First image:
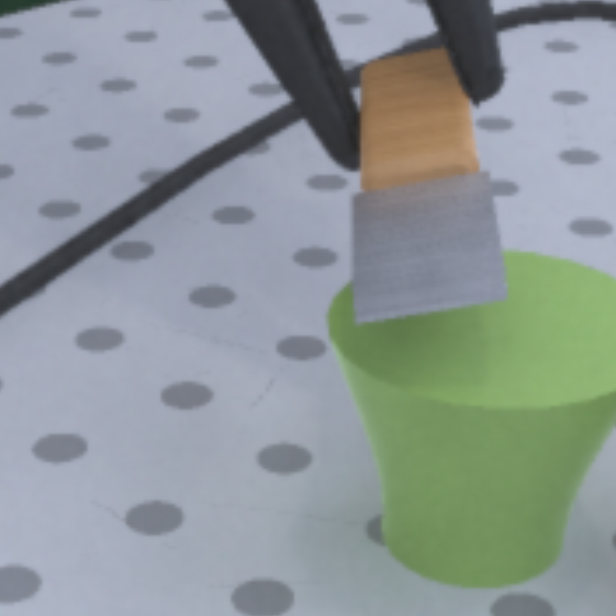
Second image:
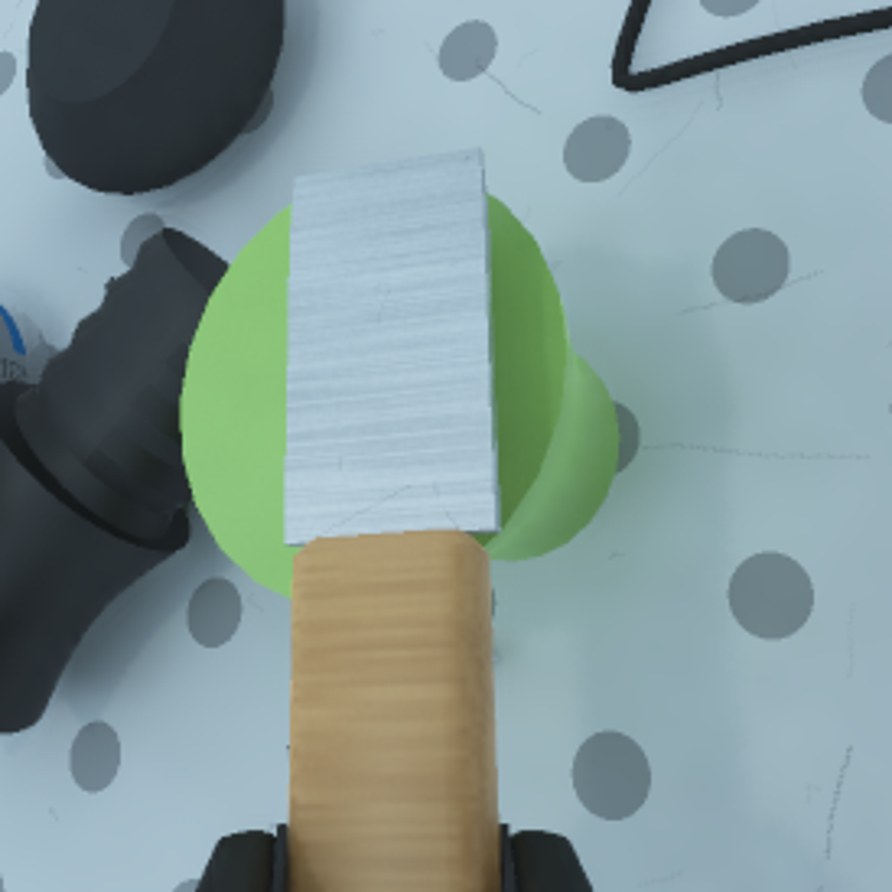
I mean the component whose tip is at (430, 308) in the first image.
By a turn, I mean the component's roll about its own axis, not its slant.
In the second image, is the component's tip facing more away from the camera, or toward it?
away

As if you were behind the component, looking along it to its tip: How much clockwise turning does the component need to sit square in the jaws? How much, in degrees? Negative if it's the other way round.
19.4
